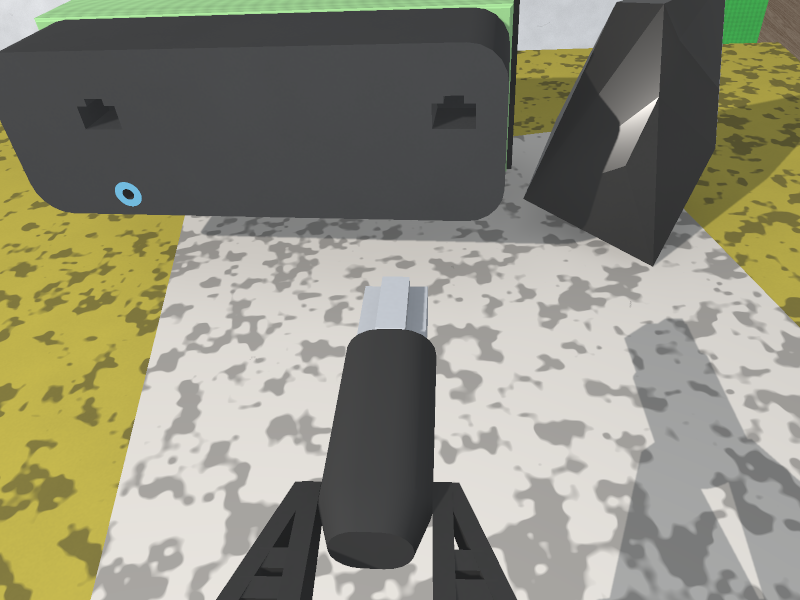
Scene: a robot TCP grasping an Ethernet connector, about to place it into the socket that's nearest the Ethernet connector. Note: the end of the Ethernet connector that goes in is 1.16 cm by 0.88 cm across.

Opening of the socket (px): [453, 116]
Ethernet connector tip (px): [397, 299]
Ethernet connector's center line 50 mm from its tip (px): [371, 540]
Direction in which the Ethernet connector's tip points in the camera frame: [0.06, -0.61, 0.79]
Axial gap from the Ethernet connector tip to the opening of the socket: 78 mm
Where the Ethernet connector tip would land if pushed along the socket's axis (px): [437, 126]
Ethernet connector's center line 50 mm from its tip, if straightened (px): [341, 541]

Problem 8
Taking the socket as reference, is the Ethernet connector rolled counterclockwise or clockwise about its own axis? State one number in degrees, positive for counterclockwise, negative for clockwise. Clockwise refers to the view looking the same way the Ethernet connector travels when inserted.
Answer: -1

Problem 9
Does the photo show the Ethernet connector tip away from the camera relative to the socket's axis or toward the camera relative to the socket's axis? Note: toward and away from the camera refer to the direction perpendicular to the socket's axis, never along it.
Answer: Away

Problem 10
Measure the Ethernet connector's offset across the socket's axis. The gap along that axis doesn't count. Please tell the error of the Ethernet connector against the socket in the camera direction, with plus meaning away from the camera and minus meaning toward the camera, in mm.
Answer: +4 mm

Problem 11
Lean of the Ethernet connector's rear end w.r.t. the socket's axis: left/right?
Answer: Right

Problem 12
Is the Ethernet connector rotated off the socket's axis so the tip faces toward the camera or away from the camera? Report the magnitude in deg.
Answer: Away, 2°
